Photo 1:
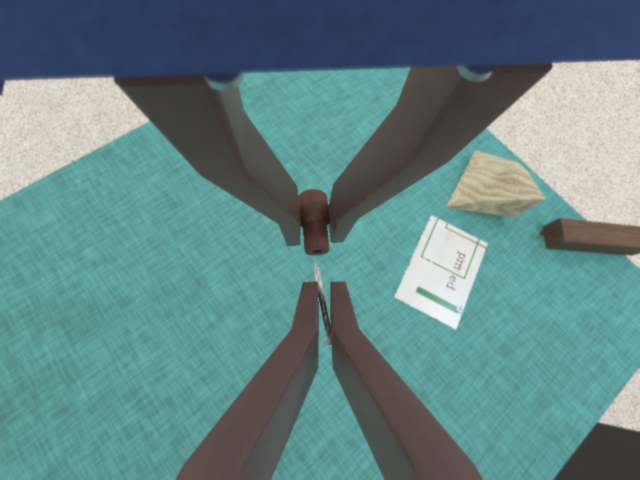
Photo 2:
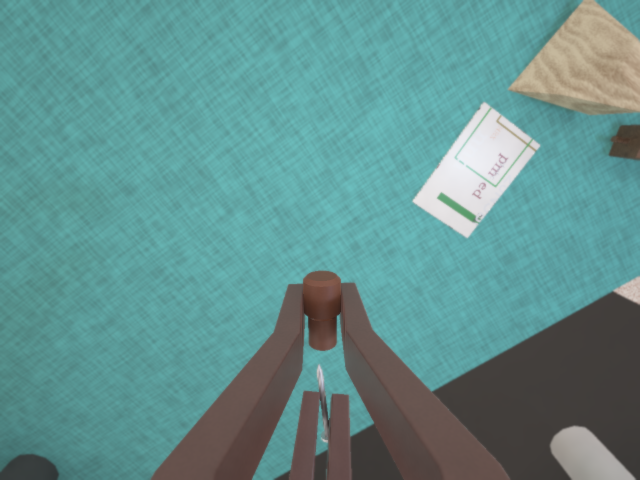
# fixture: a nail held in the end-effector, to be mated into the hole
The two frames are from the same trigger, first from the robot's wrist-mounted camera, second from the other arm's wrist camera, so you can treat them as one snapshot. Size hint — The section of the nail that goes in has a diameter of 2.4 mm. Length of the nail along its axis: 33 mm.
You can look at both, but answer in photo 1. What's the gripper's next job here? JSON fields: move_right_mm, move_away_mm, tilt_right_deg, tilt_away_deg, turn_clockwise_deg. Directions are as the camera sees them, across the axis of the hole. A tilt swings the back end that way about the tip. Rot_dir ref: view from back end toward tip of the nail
{"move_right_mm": 1.3, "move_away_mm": 4.5, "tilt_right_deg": -5, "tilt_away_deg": 0, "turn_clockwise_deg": 0}
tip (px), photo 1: (314, 261)
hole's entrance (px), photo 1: (317, 251)
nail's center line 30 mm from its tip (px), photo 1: (329, 337)
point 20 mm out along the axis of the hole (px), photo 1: (321, 298)
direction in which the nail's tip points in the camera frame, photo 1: [-0.19, -0.91, 0.37]
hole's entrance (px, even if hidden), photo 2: (322, 343)
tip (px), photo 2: (318, 364)
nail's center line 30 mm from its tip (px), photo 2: (327, 430)
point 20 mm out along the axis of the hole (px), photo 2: (323, 388)
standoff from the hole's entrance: 0.006 m
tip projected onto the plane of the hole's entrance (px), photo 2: (318, 350)
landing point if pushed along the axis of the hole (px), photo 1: (313, 248)
